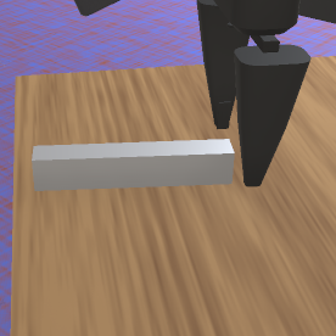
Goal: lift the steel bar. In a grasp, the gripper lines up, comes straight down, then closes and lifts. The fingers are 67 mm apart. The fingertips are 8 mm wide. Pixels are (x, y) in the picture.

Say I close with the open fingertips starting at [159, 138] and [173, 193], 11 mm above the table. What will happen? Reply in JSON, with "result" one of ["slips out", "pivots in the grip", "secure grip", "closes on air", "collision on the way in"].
{"result": "secure grip"}
